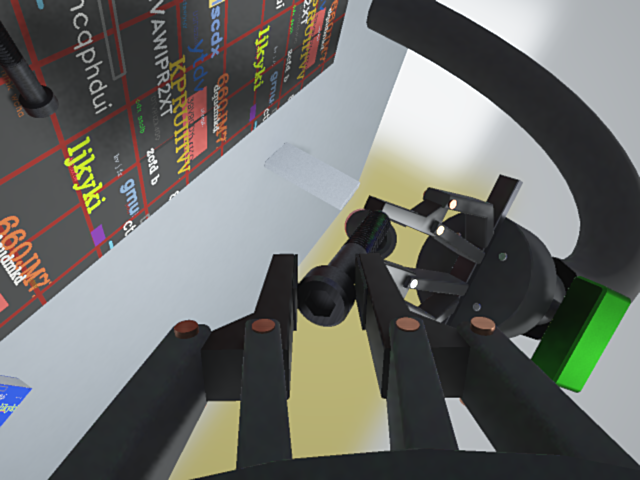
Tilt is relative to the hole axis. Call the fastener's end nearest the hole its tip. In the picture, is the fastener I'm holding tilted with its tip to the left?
No
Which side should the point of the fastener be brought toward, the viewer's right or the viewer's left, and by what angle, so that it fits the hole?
The viewer's left, 22°
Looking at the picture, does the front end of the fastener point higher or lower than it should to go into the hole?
higher
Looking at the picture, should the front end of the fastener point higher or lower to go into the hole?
lower
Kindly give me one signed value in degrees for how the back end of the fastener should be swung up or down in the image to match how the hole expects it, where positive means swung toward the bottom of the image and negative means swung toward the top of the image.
-14°
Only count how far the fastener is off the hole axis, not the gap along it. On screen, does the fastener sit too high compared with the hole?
Yes
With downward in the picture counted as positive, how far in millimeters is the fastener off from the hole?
-11.5 mm
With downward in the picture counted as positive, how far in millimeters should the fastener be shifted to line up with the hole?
+11.5 mm
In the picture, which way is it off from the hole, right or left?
left
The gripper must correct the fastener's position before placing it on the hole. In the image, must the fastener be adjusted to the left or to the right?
To the right
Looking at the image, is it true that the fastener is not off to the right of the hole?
Yes
